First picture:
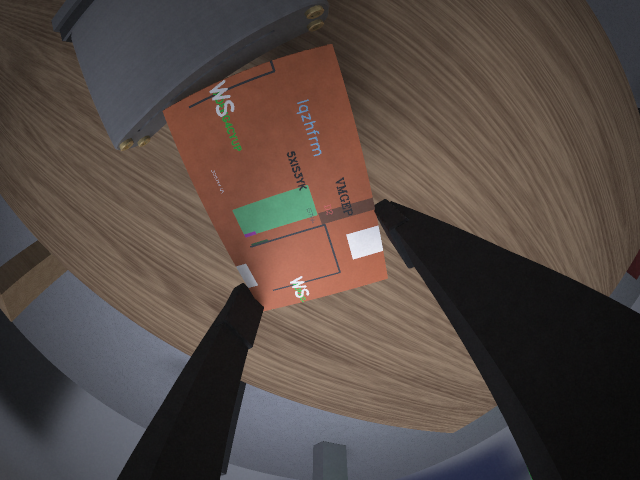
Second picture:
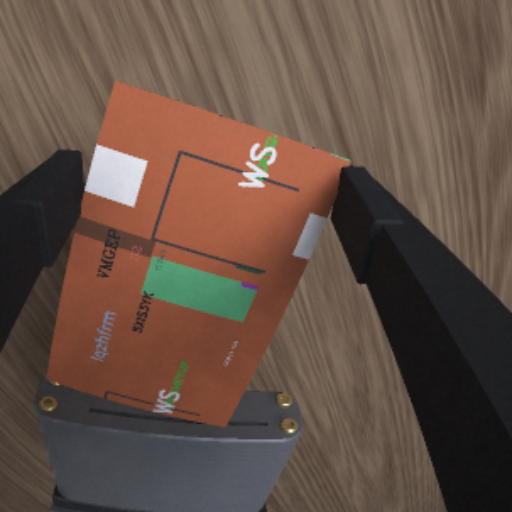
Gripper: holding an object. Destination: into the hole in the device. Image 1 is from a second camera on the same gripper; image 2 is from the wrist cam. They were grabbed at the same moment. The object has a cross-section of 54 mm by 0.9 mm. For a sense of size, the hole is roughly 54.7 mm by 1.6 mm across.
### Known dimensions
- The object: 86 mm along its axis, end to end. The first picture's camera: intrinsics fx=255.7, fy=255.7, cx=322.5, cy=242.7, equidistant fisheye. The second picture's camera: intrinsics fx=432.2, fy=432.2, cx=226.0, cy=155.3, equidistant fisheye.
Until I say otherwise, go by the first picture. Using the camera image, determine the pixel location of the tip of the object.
[240, 72]
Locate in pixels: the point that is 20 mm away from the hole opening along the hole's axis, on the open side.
[225, 131]
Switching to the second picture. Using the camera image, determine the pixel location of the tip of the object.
[136, 406]
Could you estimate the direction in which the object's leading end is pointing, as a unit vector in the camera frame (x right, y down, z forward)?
[-0.33, 0.92, 0.20]
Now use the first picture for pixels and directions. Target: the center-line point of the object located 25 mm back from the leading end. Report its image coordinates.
[267, 149]
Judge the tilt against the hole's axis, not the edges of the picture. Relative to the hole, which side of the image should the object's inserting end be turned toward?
Left
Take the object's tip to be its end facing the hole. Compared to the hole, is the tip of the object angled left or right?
Right.
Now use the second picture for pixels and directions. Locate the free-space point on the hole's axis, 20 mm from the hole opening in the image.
[184, 380]
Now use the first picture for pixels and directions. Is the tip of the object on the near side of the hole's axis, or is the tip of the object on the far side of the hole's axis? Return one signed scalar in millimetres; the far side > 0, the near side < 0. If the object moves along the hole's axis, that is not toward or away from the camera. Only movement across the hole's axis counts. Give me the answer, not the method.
-4.6
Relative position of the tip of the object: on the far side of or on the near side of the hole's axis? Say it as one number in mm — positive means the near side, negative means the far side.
4.6
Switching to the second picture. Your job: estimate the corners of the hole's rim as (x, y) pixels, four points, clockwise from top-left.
[92, 407], [264, 422], [265, 426], [91, 411]
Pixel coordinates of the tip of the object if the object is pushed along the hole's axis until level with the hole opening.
[135, 419]
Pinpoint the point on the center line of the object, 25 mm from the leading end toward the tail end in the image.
[157, 346]
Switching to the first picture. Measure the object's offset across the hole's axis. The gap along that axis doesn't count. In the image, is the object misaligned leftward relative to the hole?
No
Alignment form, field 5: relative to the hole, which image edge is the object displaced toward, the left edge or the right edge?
Right edge
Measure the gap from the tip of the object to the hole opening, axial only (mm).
7.0
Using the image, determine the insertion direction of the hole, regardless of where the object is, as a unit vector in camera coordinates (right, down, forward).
[-0.46, -0.80, -0.39]
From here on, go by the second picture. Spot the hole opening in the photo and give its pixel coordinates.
[179, 420]
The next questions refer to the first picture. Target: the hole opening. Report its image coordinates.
[196, 80]
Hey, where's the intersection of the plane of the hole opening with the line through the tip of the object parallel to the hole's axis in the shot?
[229, 54]
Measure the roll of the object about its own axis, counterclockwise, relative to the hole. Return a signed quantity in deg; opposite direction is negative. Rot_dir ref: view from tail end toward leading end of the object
-2
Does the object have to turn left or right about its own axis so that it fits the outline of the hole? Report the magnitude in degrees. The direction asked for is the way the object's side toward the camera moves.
2° left
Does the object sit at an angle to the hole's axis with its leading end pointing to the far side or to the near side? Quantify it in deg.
9° to the near side
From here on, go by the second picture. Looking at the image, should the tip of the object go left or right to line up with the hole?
right
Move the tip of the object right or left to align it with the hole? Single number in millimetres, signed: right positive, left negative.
12.9
